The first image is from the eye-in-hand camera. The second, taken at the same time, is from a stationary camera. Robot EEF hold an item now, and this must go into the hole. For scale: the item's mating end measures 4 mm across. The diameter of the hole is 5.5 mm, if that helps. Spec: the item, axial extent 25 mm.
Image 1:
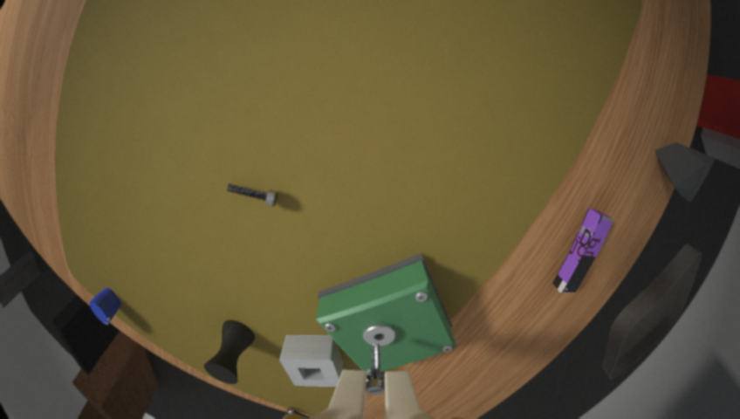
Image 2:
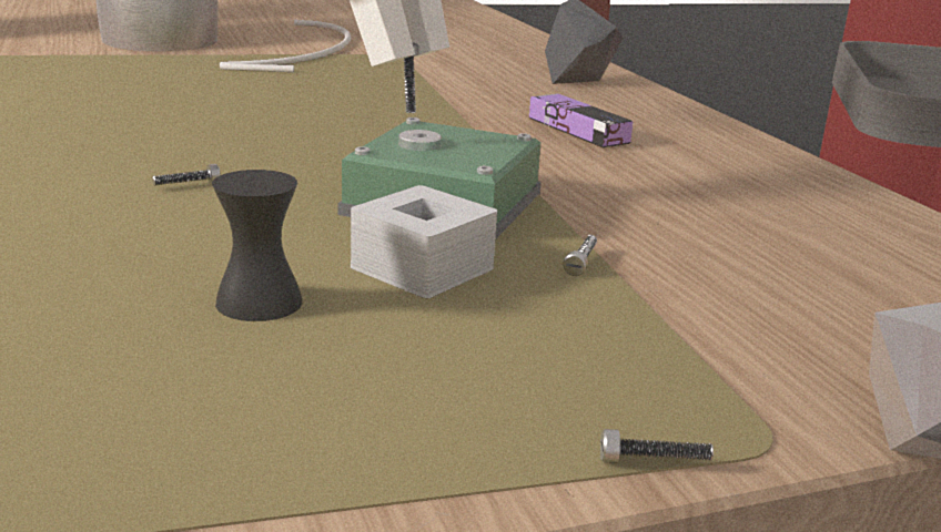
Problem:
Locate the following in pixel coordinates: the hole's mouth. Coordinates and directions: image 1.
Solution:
(379, 337)
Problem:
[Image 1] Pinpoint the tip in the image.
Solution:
(376, 346)
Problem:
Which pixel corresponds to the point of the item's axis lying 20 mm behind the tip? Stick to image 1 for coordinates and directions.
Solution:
(375, 381)
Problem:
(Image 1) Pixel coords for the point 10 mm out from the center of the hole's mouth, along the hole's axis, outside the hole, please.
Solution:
(380, 352)
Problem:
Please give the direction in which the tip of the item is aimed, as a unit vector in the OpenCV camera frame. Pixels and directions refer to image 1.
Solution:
[0.01, -0.34, 0.94]
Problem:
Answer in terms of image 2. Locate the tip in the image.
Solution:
(410, 111)
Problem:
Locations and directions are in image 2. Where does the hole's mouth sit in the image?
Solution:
(420, 135)
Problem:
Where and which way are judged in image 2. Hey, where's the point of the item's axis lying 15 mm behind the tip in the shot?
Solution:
(409, 71)
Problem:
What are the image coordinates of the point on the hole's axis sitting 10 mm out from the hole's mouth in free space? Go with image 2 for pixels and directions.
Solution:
(421, 109)
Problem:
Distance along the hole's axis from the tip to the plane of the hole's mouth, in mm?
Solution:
8.5 mm
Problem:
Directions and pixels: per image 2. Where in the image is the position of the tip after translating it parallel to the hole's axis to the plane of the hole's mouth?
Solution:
(410, 134)
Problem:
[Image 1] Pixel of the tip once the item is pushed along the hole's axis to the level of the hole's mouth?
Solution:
(375, 332)
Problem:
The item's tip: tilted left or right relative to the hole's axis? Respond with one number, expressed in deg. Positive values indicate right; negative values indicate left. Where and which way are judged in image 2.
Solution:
4
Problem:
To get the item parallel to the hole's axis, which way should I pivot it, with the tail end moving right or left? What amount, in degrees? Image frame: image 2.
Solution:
right, 4°
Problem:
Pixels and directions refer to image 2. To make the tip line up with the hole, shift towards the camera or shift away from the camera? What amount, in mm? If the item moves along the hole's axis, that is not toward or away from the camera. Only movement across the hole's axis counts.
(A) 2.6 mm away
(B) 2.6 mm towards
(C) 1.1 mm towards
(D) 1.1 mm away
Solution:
C
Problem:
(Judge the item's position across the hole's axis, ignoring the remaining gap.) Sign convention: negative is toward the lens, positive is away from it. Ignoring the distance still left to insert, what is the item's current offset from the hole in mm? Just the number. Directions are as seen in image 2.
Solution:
1.1
